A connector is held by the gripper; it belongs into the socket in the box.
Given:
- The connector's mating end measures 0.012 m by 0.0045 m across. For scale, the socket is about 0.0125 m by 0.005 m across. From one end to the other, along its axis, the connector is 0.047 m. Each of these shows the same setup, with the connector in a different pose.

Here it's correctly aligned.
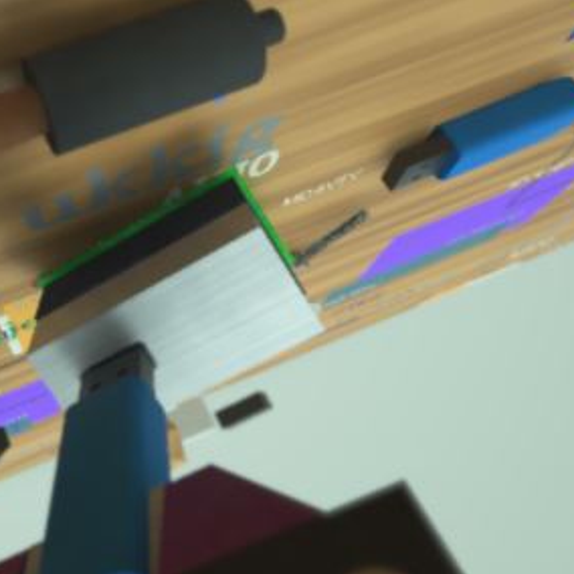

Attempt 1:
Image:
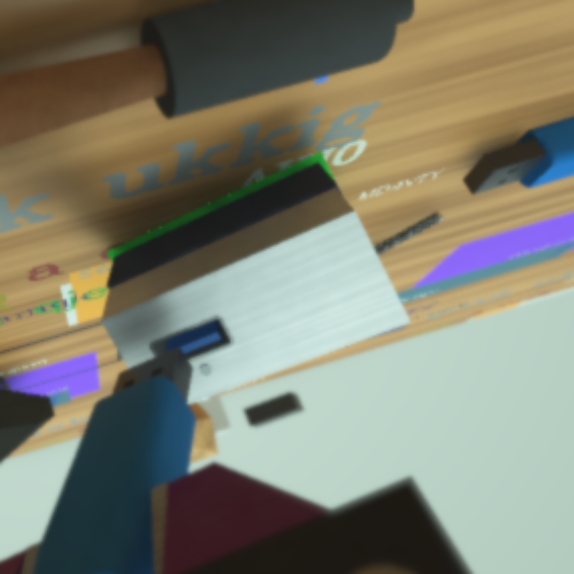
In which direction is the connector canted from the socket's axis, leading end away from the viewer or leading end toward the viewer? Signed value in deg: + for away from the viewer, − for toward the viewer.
-1
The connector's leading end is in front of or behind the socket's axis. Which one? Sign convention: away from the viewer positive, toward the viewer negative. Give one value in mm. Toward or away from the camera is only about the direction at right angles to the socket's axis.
2.9
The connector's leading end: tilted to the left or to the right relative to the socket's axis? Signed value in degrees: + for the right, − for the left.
6
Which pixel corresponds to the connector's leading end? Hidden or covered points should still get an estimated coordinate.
(155, 370)

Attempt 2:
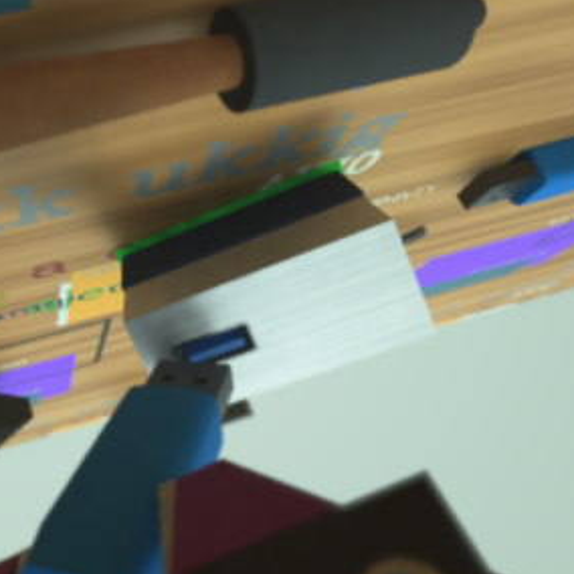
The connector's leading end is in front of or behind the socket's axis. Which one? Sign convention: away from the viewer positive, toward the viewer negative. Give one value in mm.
2.1
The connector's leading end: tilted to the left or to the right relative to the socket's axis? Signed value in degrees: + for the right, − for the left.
20
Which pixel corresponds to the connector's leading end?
(195, 373)
